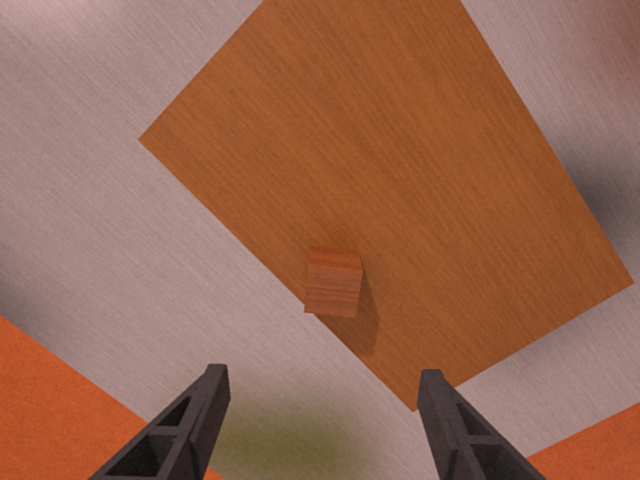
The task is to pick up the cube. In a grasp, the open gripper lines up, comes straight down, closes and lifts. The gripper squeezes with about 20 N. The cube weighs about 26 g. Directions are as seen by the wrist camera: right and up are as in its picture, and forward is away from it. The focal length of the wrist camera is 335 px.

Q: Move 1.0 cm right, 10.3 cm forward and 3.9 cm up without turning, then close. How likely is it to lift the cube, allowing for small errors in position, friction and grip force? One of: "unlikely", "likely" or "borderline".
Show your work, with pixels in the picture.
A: Open fingertips: (284, 262) and (389, 265)
Their height above the table: 1.6 cm
Way in: clear.
The fingers overlap it by 1.9 cm from their tips.
Width at the pads: 3.5 cm
Once gripped, the pads press on it head-on.
Weight: about 26 g
Center of mass: (332, 280), 1.4 cm horizontally from the middle of where it's gripped
The pads can hold that.
Answer: likely

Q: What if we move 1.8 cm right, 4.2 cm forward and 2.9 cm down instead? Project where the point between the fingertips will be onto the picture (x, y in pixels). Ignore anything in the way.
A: (357, 405)

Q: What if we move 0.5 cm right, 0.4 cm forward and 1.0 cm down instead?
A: (336, 404)
